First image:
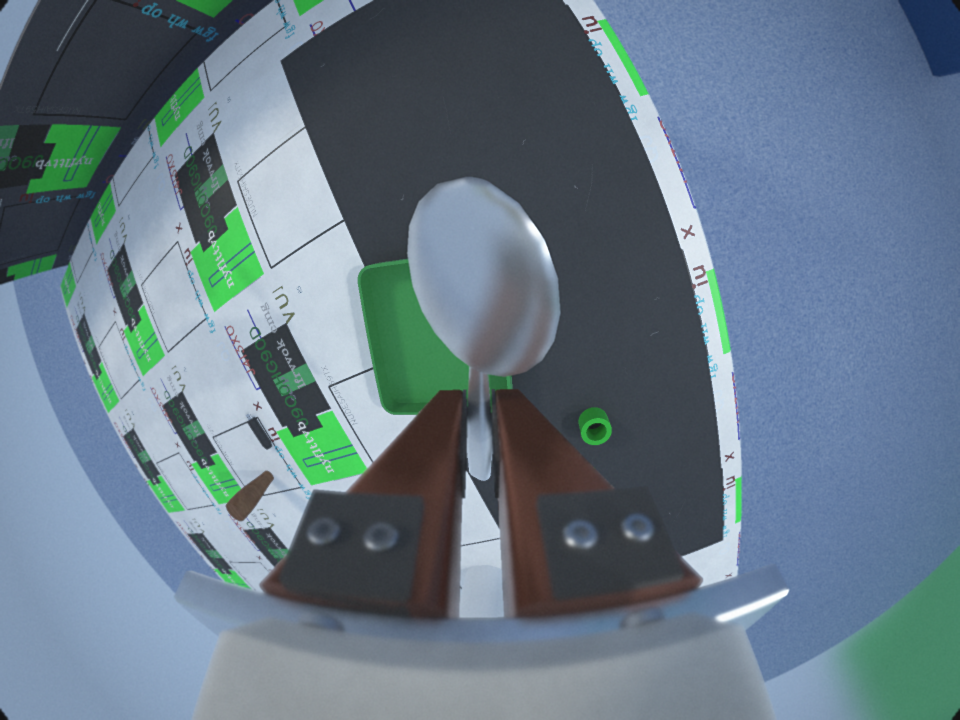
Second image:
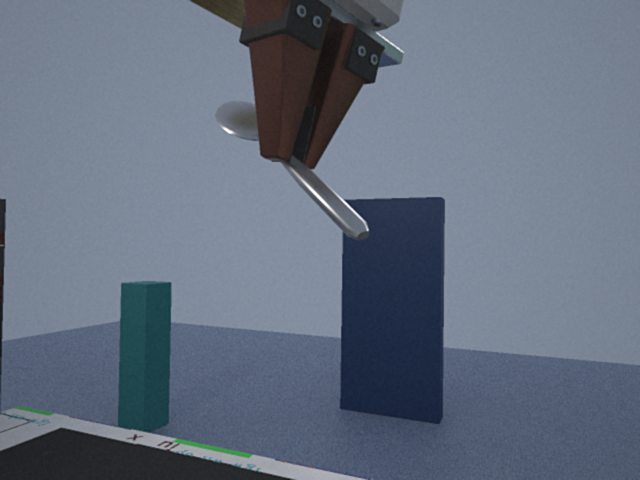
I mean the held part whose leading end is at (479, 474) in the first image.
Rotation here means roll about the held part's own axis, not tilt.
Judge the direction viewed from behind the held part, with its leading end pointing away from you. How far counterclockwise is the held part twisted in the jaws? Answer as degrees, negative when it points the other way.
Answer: -30.9
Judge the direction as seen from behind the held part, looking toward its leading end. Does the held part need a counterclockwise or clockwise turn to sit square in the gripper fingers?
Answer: Counterclockwise
